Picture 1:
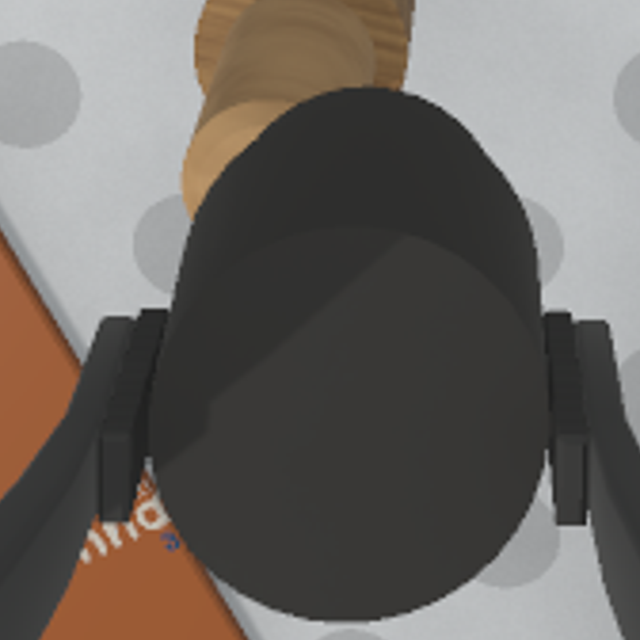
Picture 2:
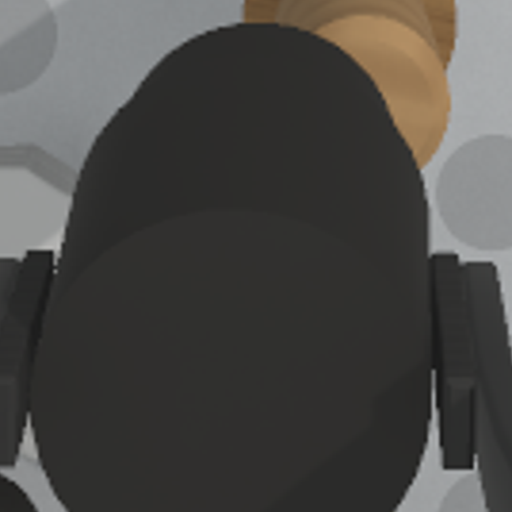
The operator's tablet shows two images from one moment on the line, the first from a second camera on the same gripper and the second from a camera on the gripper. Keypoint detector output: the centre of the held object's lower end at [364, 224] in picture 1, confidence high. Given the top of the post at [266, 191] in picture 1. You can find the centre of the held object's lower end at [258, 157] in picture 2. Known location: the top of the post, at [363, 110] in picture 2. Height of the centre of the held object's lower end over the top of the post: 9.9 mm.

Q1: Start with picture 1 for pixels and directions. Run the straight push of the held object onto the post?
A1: Not yet. Swing the held object's back end 7.7° further from the camera, pivoting on its leading end. Move the held object 10.5 mm to the left and 3.6 mm further from the camera. Then slide it straight on.
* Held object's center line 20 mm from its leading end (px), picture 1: [358, 305]
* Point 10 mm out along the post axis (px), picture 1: [254, 239]
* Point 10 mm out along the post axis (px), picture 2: [368, 139]
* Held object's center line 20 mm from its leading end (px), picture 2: [247, 256]
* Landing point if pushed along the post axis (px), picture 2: [258, 127]
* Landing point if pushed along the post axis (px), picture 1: [371, 178]

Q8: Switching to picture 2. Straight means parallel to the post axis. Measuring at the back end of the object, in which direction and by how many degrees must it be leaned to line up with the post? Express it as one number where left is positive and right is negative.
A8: -3.0°
